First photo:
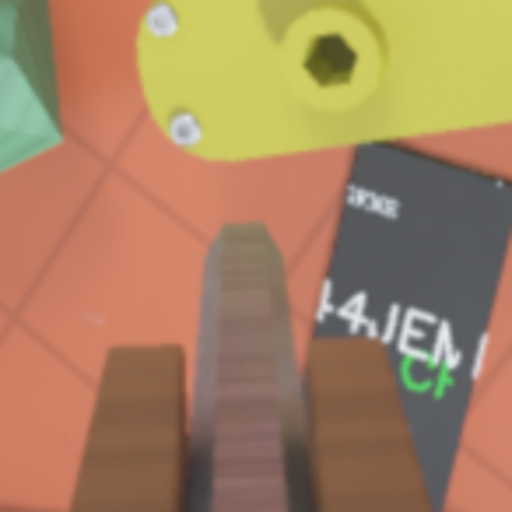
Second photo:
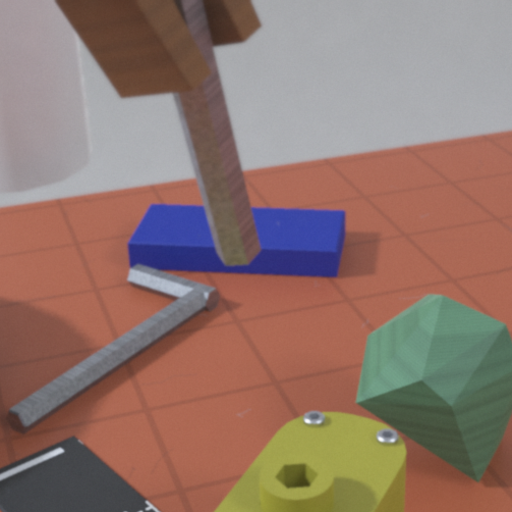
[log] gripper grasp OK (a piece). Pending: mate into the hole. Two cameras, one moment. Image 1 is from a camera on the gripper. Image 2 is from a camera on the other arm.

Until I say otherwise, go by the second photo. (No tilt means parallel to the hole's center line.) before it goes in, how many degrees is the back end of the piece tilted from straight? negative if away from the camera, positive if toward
+17.1°
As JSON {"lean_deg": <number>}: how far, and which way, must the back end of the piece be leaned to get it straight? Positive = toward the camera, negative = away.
{"lean_deg": -17.1}
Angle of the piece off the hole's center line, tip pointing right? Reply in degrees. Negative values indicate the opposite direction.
8.2
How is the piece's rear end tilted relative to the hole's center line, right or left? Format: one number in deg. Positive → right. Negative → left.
-8.2
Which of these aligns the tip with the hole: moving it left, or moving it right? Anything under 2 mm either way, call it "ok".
right
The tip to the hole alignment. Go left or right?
right
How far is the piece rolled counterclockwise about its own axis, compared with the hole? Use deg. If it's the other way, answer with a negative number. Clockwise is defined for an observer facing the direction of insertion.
-10.7
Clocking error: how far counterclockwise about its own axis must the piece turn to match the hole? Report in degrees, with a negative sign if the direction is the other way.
10.7
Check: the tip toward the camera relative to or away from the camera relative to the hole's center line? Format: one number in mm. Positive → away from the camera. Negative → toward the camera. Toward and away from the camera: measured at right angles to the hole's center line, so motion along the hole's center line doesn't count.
4.5
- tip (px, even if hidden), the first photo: (243, 255)
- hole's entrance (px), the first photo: (329, 60)
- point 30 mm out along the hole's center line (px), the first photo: (264, 118)
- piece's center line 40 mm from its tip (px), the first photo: (248, 461)
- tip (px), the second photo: (239, 253)
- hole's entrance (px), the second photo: (296, 475)
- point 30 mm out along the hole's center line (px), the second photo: (293, 335)
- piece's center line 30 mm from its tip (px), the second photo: (202, 109)
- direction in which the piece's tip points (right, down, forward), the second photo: [0.15, 0.69, 0.71]
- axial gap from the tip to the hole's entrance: 43.8 mm
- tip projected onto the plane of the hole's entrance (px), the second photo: (249, 462)
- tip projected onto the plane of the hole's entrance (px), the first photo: (344, 132)
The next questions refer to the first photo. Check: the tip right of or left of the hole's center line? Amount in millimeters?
right, 2.1 mm
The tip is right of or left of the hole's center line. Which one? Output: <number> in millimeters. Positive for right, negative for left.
2.1
